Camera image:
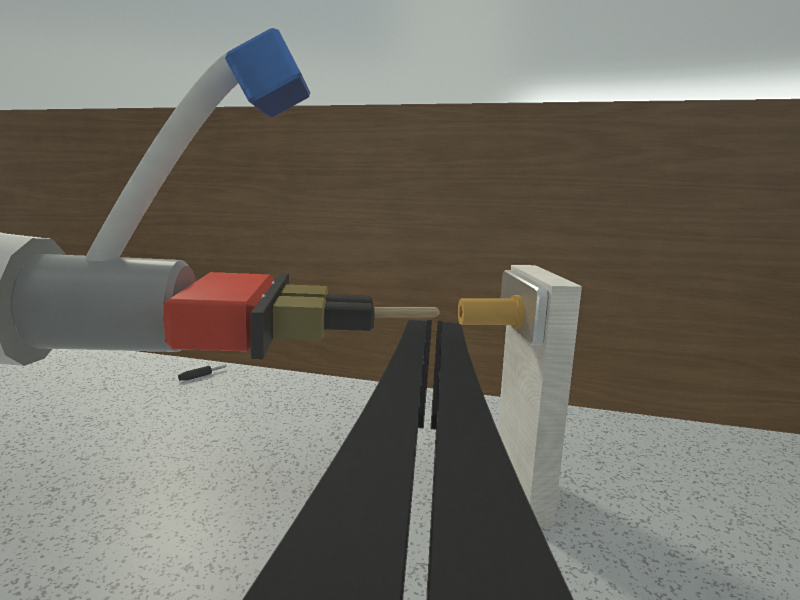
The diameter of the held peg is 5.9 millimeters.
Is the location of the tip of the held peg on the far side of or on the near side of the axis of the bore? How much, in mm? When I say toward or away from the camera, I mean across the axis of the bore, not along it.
Unclear from this view: probably between 3.0 mm to the near side and 8.0 mm to the far side. I'd look again from closer, or from another side.
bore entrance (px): [460, 311]
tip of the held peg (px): [439, 312]
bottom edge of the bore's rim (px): [460, 318]
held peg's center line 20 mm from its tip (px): [405, 312]
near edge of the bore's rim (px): [462, 311]
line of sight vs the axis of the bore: 77°
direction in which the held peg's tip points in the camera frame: [1.00, 0.00, 0.10]
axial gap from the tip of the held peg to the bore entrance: 12.8 mm
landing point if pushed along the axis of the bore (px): [460, 312]
